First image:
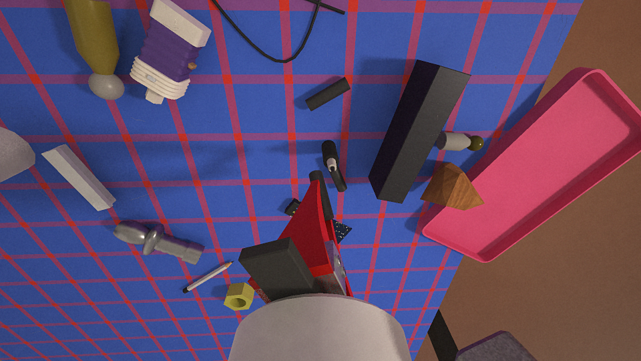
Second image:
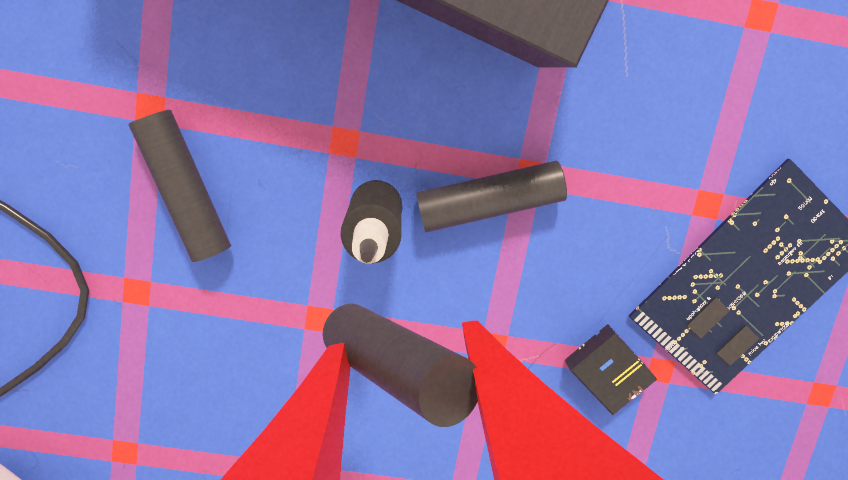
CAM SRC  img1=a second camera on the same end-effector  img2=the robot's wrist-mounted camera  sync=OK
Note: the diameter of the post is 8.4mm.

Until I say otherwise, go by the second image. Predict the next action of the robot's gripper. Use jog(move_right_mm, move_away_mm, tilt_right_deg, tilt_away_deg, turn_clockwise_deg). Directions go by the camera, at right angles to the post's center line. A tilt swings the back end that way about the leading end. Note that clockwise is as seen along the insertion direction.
jog(0.9, -15.6, -26, 12, 0)
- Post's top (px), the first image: [333, 172]
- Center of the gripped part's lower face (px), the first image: [315, 173]
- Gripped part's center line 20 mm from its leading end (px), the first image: [320, 194]
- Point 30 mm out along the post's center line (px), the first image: [336, 192]
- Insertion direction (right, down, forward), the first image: [-0.05, -0.53, 0.85]
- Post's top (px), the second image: [366, 257]
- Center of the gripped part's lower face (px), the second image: [348, 330]
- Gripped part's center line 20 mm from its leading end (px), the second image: [390, 355]
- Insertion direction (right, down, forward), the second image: [-0.04, -0.25, 0.97]
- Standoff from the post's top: 4 mm
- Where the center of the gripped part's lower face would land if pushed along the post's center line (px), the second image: [349, 323]
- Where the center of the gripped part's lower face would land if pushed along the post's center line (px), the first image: [315, 171]
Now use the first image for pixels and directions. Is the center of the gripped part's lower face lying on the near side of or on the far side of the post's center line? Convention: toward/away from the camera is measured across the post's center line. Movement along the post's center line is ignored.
Near side
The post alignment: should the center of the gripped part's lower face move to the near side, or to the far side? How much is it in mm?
Far side, 3 mm
